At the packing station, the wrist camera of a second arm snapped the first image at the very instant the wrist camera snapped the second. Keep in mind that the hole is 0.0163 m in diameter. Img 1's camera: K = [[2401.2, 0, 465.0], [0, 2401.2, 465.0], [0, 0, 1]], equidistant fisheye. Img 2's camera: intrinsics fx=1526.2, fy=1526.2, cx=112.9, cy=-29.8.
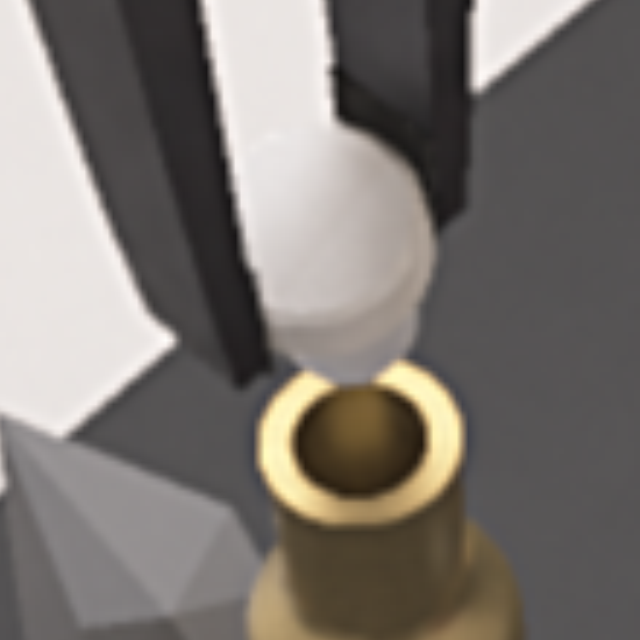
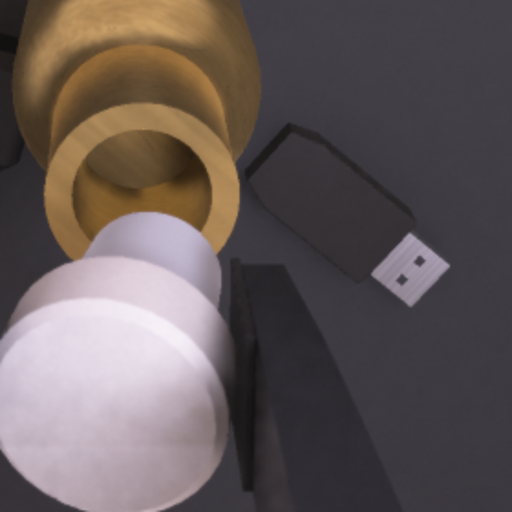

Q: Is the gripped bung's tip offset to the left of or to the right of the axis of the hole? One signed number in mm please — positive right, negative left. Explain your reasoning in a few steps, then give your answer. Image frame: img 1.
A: Tip at (350, 324), hole at (360, 439)
Gap along the axis ≈ 21.4 mm
Pushed straight in, it lands at (365, 436)
Its miss has a component of 6.1 px right
Scale that way ≈ 8.85 px/mm
Offset = 6.1 / 8.85 = 0.7 mm
Answer: 0.7
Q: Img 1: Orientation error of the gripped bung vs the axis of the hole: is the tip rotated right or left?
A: Right
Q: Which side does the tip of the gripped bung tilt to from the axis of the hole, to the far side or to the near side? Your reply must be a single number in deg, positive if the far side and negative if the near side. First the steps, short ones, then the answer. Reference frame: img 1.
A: If it were straight, the gripped bung would be seen about 37° from end-on
It's seen about 26° from end-on
Its tail end leans 37 - 26 = 11° to the near side, so its tip points to the far side
Answer: 11
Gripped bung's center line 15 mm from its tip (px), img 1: (327, 263)
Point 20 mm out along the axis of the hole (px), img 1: (345, 335)
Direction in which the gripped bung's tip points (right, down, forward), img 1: [0.11, 0.35, 0.93]
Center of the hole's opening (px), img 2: (142, 196)
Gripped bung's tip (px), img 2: (153, 273)
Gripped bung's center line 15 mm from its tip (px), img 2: (124, 353)
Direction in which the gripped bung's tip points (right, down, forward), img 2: [0.20, -0.31, 0.93]
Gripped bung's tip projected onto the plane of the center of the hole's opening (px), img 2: (148, 197)
